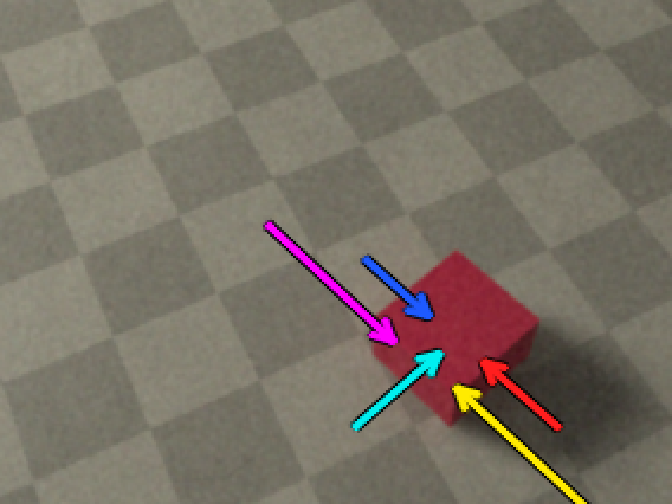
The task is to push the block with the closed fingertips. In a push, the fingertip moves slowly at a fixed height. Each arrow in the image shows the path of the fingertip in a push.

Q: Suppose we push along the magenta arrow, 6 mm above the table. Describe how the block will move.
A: It slides, and turns counterclockwise by about 20° (seen from above).
